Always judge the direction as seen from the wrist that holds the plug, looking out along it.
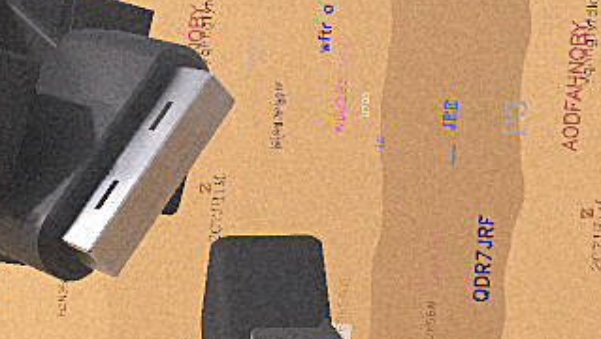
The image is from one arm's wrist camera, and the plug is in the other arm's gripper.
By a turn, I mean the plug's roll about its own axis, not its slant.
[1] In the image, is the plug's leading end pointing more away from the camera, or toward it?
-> Toward
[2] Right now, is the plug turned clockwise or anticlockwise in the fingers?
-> Anticlockwise
